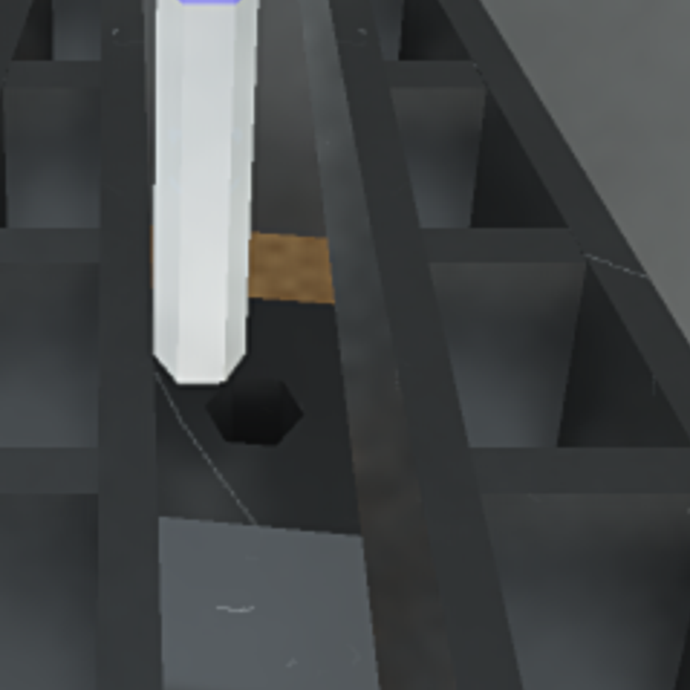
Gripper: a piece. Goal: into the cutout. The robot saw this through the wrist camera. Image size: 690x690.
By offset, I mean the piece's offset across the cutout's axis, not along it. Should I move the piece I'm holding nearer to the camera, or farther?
I should move it nearer.
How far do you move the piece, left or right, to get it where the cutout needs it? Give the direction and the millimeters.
4.6 mm right
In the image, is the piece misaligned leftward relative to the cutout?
Yes
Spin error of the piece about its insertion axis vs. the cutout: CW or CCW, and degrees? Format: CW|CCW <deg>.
CCW 8.3
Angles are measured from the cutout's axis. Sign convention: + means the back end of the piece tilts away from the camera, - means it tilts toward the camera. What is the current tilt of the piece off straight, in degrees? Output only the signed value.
+2.9
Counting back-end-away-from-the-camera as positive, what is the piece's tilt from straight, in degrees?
2.9 degrees
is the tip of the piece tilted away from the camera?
no
